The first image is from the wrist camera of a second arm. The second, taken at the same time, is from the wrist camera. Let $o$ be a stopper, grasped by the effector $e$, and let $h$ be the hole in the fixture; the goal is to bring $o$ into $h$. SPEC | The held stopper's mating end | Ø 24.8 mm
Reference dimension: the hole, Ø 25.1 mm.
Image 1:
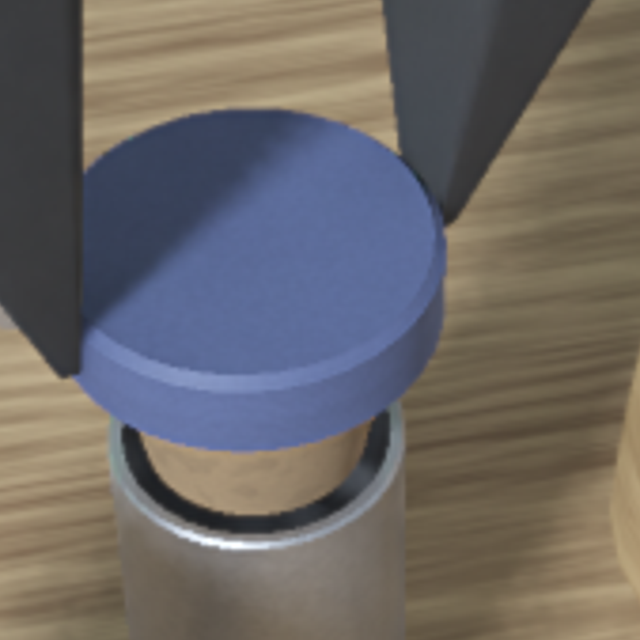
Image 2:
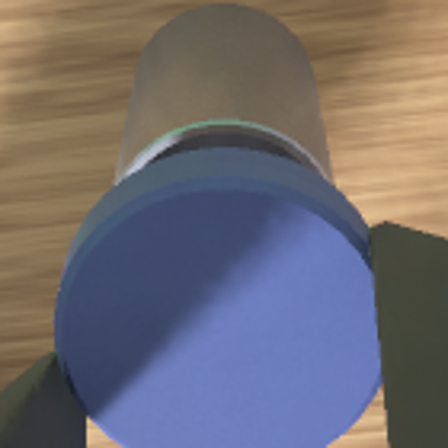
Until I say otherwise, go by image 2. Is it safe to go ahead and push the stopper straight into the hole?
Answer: Yes. It's lined up and straight, so push it straight in.
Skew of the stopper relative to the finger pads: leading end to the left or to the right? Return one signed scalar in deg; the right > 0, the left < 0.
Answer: 0
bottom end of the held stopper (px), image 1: [255, 429]
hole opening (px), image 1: [256, 430]
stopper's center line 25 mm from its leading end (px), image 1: [245, 237]
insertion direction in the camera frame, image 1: [0.01, 0.66, 0.75]
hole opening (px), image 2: [224, 230]
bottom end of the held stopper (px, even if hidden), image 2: [224, 231]
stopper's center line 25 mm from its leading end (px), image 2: [224, 336]
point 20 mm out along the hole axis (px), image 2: [224, 311]
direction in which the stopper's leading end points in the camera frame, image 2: [0.00, -0.35, 0.94]
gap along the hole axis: 0.1 mm
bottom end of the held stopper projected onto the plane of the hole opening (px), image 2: [224, 231]
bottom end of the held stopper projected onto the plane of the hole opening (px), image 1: [256, 430]
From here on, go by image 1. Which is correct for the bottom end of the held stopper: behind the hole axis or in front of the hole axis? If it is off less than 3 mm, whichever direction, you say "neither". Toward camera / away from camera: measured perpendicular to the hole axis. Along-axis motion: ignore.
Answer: neither
